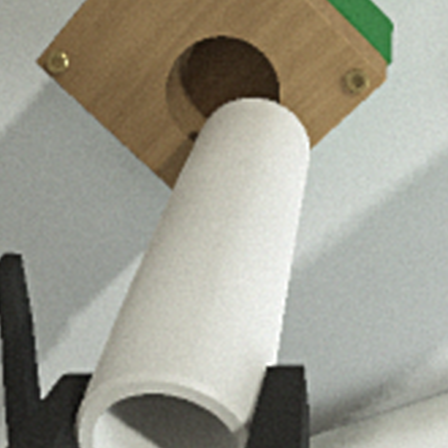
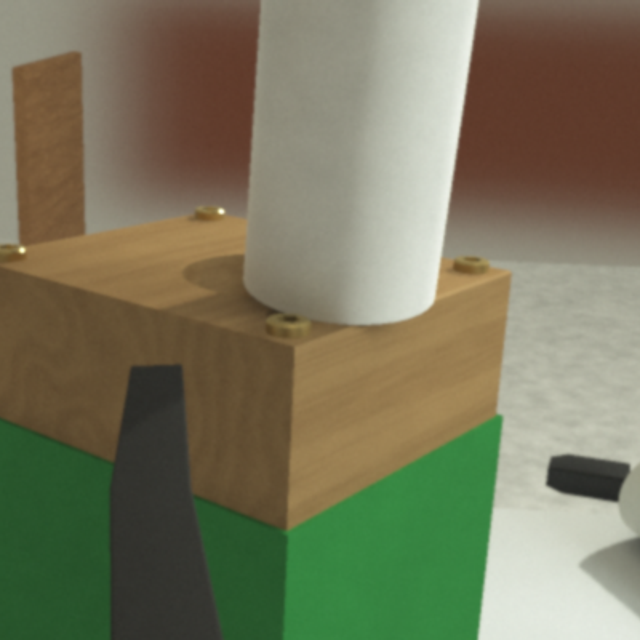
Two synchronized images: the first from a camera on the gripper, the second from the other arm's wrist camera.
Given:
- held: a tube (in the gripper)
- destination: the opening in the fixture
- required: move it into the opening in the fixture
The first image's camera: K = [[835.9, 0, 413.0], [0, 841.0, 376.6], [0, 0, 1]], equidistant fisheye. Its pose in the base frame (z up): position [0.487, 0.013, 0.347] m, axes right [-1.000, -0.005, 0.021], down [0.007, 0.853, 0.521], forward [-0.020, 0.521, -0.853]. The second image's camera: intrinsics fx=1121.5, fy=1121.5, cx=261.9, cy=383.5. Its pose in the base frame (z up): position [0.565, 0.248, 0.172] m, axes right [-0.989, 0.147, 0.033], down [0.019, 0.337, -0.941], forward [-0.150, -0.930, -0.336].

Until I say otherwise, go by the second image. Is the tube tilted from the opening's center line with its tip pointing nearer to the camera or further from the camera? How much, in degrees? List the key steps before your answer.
If it were straight, the tube would be seen about 76° from end-on
It's seen about 69° from end-on
Its rear end leans 76 - 69 = 7° nearer to the camera, so its tip points further from the camera
Final answer: Further, 7°
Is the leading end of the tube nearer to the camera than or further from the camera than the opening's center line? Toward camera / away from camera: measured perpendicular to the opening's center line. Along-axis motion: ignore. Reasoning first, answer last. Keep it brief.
The second image: tip at (338, 285), opening at (273, 274)
The first image: tip at (253, 151), opening at (222, 93)
Let g be the gap along the axis, d the offset away from the second image's camera, and s the offset to the right in the second image
s ≈ 11.0 mm
In the second image it looks -1.4 mm out along the axis: 0.97 g + 0.24 d - 0.01 s = -1.4
In the first image it looks 5.9 mm out along the axis: 0.28 g - 0.79 d - 0.54 s = 5.9
Solving: g = 2.2 mm, d = -14.2 mm
Final answer: Nearer
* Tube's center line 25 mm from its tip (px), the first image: (240, 191)
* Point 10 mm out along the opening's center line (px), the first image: (214, 102)
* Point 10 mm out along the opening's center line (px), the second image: (275, 217)
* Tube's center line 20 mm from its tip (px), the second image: (351, 165)
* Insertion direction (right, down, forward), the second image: [-0.03, 0.94, 0.34]
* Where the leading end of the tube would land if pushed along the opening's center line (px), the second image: (337, 298)
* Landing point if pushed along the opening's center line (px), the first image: (254, 148)
